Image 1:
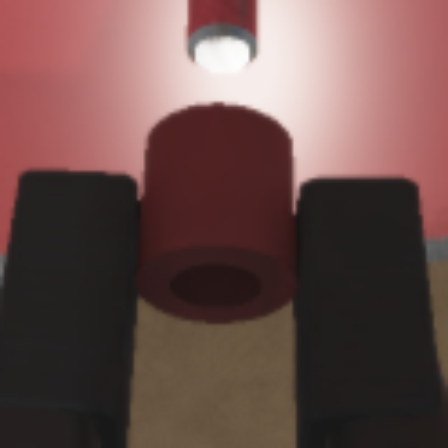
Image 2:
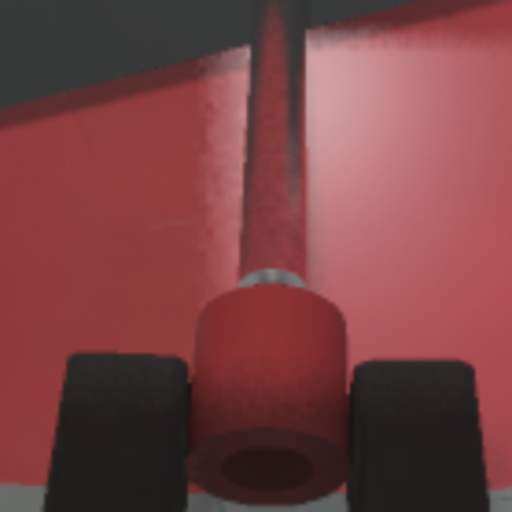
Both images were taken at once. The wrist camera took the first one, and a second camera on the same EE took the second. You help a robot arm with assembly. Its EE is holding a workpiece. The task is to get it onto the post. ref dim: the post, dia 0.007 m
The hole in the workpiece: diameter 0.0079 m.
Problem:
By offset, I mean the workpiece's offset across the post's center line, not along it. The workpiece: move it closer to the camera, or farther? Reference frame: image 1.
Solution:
Closer
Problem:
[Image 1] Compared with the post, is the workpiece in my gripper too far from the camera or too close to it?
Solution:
It's too far from the camera.
